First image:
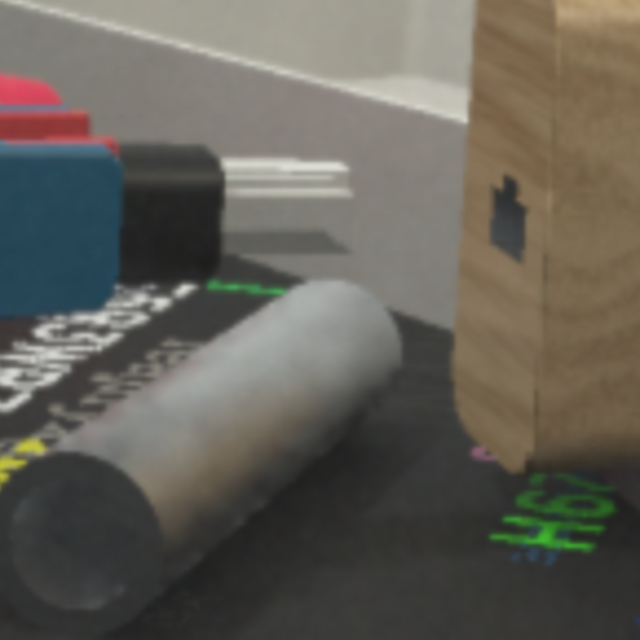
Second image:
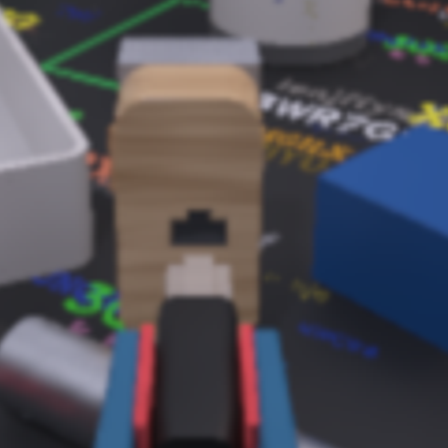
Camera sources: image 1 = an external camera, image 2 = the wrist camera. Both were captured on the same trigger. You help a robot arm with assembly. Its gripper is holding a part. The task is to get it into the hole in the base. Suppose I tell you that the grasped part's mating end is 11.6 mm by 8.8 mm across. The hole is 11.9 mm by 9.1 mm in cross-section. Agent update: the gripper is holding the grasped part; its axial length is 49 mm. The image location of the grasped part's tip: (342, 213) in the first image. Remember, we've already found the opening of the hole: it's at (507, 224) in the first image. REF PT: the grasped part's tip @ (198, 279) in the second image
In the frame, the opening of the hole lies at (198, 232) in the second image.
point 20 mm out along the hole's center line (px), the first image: (339, 228)
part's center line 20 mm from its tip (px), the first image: (164, 213)
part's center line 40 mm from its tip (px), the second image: (196, 427)
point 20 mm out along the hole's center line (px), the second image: (199, 288)
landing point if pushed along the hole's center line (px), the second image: (198, 225)
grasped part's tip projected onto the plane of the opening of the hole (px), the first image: (508, 210)
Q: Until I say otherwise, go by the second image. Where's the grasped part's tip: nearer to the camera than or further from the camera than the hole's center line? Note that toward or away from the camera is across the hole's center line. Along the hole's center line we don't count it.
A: nearer
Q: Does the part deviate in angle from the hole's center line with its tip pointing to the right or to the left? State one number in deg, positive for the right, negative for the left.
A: 0.7
